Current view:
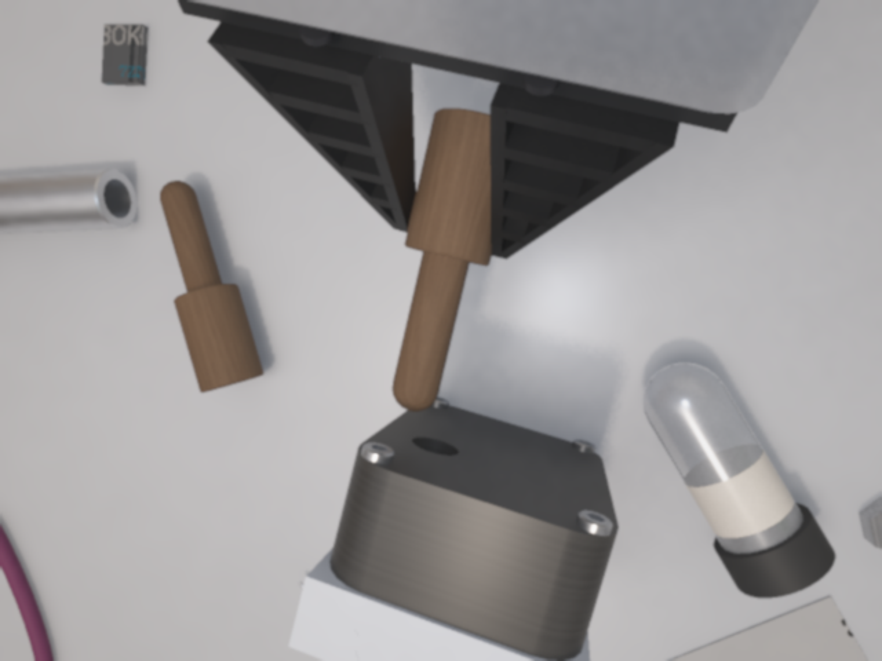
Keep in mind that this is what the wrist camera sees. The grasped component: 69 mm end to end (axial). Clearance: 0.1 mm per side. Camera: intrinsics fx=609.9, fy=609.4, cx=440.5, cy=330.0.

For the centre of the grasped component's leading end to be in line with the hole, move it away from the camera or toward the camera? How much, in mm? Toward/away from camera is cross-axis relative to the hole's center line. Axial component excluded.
Toward, 1 mm

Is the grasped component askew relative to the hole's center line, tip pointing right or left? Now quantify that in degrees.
Right, 1 degree

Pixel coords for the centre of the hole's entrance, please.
(435, 446)

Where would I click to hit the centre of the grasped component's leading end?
(410, 409)

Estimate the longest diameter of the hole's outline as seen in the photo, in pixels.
48 px

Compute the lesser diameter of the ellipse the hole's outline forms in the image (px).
14 px

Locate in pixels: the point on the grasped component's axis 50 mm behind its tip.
(458, 203)

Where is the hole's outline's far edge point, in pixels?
(436, 439)

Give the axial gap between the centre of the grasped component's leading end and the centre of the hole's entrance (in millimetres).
7 mm

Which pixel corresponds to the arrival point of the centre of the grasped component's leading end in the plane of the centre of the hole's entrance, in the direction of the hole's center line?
(403, 436)

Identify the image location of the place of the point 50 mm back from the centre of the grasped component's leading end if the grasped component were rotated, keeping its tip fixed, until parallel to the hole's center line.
(463, 204)
